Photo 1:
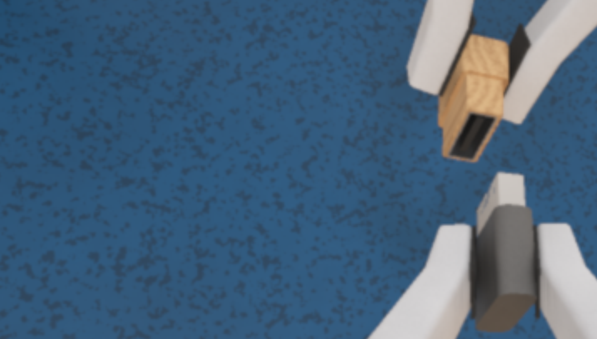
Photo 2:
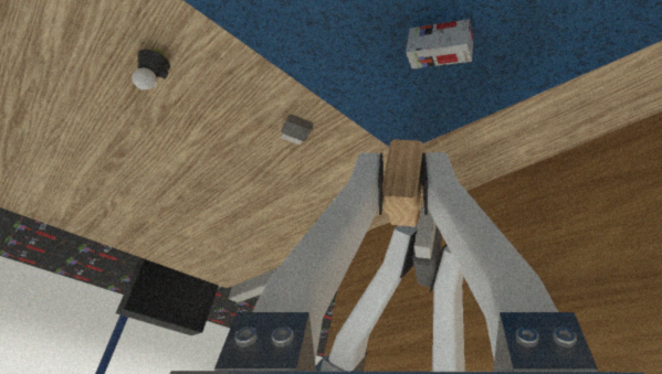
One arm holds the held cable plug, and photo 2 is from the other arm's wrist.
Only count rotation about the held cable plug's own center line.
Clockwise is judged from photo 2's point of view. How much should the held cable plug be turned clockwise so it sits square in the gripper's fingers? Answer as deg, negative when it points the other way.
17
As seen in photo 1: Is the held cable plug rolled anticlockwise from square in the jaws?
No
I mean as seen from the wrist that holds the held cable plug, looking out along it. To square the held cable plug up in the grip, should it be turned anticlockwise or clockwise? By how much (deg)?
Anticlockwise, 17°
